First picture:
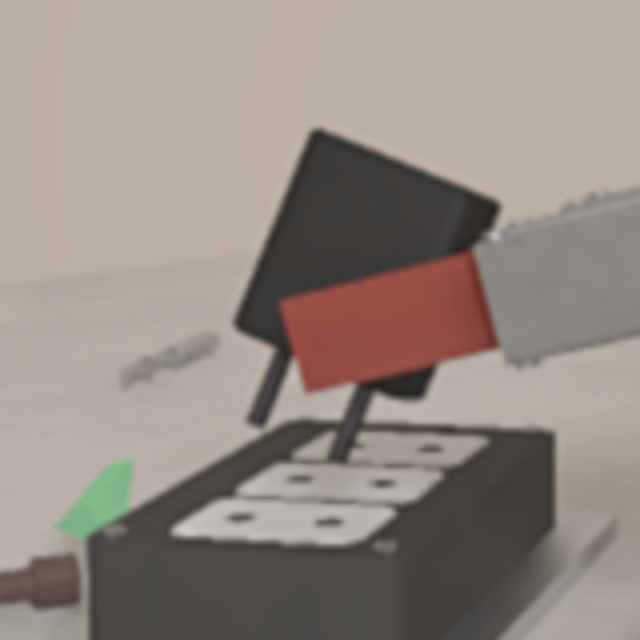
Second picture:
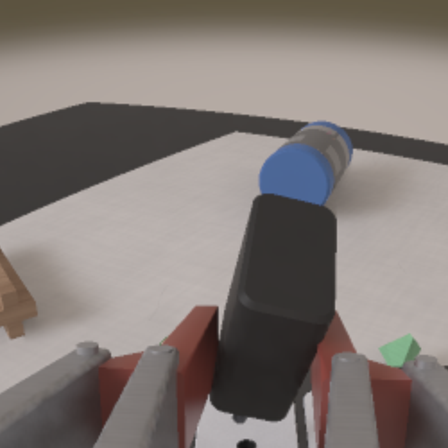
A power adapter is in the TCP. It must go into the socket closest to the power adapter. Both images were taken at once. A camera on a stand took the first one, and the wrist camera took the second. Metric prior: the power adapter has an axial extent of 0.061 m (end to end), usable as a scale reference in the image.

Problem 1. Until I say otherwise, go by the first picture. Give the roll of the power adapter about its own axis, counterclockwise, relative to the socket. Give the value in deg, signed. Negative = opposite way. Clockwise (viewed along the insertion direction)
-4
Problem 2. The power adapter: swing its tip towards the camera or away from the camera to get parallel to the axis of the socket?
Away
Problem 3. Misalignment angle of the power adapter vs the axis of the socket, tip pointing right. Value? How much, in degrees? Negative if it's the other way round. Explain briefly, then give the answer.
Tip at x=294, y=444
50 mm back along its center line: x=387, y=214
If it were straight, that would be at x=289, y=198
The difference has a component of 98.1 px right
At about 4.98 px/mm, that's 98.1 / 4.98 = 19.7 mm
Its tail end leans asin(19.7 / 50) = 23° that way, so its tip points left
Final answer: -23
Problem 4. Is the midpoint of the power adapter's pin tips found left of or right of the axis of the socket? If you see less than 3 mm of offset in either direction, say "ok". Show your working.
Tip at x=294, y=444, socket at x=285, y=520
Gap along the axis ≈ 15.9 mm
Pushed straight in, it lands at x=296, y=522
Its miss has a component of 11.2 px right
Scale that way ≈ 4.95 px/mm
Offset = 11.2 / 4.95 = 2.3 mm
Final answer: ok
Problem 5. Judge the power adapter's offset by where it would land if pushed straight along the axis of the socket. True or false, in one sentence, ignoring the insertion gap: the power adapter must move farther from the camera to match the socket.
True, it must move farther from the camera.
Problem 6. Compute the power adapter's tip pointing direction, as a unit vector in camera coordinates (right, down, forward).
[-0.38, 0.93, -0.01]
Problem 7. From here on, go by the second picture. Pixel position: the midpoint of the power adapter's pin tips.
x=242, y=392
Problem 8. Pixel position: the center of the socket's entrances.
x=246, y=426
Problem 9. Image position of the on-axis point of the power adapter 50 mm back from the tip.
x=281, y=281
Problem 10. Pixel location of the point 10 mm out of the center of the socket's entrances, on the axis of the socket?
x=246, y=401
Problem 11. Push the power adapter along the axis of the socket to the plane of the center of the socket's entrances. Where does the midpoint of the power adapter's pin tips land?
x=243, y=432
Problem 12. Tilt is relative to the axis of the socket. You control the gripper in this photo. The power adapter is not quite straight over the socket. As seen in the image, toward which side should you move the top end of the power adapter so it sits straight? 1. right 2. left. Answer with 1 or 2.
2
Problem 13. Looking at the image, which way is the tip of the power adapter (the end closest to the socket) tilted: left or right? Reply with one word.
left
